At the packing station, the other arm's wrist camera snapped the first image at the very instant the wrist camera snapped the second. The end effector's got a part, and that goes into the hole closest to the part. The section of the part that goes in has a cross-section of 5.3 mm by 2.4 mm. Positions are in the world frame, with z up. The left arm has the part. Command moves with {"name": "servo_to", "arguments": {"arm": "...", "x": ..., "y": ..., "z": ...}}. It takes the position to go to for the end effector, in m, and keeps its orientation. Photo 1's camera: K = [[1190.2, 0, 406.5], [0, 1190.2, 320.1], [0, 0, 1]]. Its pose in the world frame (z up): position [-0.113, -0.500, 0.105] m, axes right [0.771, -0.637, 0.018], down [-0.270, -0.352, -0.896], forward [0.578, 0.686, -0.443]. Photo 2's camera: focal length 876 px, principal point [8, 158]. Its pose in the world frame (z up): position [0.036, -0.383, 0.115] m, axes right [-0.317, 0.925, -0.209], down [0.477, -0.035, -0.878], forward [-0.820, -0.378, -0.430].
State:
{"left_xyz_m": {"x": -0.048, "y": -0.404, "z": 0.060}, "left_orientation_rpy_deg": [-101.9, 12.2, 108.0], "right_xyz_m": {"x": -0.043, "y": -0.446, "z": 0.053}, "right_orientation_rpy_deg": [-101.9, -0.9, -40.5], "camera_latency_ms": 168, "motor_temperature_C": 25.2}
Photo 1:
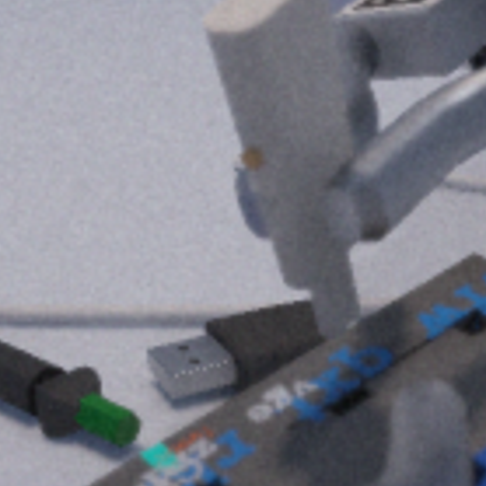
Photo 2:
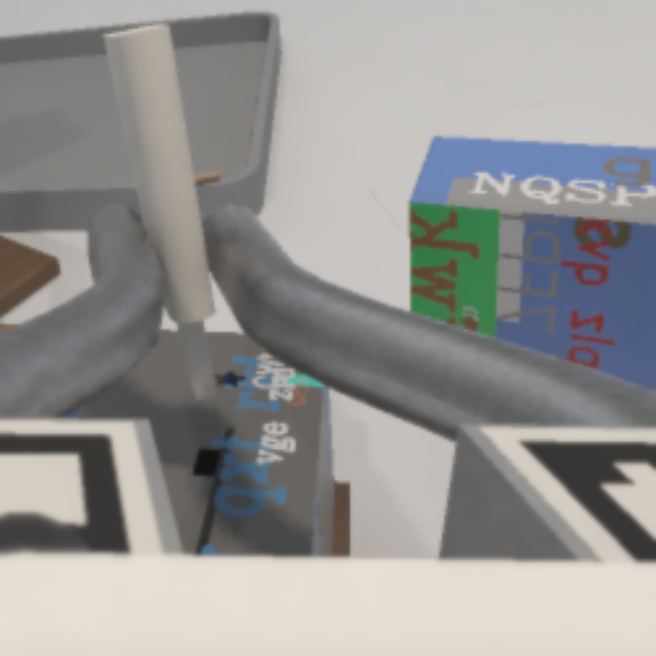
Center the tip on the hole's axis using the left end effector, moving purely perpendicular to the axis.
{"name": "servo_to", "arguments": {"arm": "left", "x": -0.049, "y": -0.405, "z": 0.060}}
